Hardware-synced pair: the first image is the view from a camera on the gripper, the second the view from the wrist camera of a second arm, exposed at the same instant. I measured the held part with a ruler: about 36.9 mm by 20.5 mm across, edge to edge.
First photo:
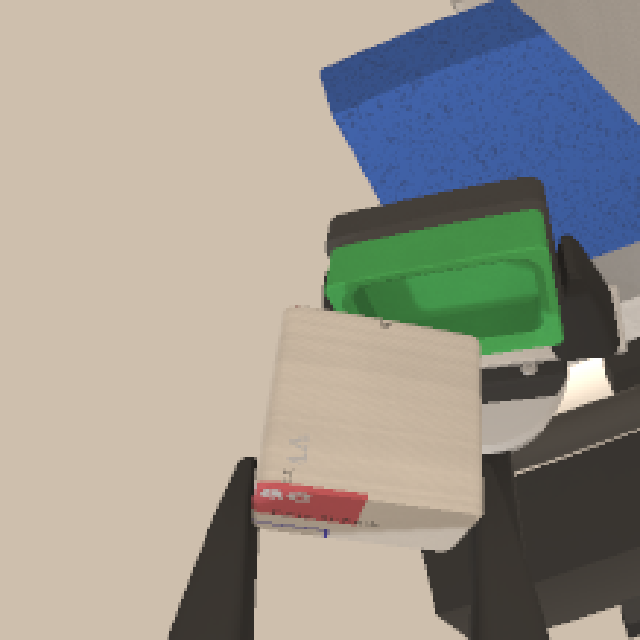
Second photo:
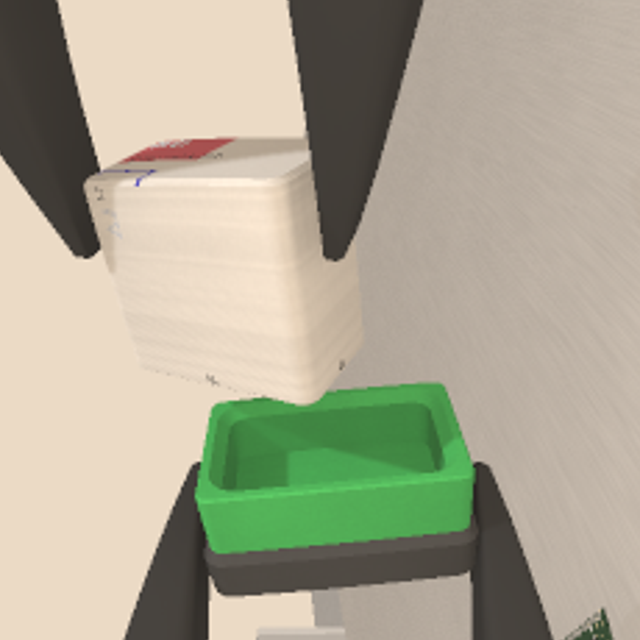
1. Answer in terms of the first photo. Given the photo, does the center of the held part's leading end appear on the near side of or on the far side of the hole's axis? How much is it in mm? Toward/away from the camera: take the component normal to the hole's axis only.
3.5 mm to the near side

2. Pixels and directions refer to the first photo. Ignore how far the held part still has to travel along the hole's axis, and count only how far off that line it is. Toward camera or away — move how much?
3.5 mm away from the camera.

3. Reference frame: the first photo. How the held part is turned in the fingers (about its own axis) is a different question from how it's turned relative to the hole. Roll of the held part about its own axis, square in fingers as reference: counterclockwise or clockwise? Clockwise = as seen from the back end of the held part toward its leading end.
Clockwise

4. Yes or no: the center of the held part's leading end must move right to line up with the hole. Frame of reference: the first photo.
Yes

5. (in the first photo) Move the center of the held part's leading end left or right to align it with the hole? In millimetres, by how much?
14.6 mm right

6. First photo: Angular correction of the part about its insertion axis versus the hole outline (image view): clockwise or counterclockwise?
counterclockwise

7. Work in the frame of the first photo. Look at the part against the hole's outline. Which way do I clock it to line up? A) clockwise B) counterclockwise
B

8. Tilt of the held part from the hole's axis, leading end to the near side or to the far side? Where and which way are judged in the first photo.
Near side

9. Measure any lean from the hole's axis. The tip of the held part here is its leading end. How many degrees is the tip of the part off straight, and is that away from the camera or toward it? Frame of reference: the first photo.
5°, toward the camera
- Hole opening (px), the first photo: (449, 315)
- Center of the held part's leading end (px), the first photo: (375, 349)
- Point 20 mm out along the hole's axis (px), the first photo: (450, 390)
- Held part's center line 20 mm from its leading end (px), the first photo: (368, 440)
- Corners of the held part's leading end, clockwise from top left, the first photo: (287, 304), (478, 336), (449, 389), (280, 363)
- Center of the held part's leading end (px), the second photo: (248, 354)
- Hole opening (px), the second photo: (330, 434)
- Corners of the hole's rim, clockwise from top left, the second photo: (229, 410), (427, 392), (449, 462), (218, 484)
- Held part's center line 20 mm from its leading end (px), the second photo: (226, 250)
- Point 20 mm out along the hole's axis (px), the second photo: (320, 332)
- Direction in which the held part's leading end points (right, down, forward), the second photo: [0.07, 0.71, 0.70]
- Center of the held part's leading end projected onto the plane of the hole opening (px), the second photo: (259, 416)
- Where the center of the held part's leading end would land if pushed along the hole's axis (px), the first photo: (379, 301)

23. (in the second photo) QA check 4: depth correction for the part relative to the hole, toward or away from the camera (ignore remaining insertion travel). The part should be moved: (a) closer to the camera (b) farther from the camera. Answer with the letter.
a

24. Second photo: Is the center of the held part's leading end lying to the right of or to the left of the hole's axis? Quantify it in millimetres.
12.2 mm left

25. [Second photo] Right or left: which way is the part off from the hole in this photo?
It's off to the left.
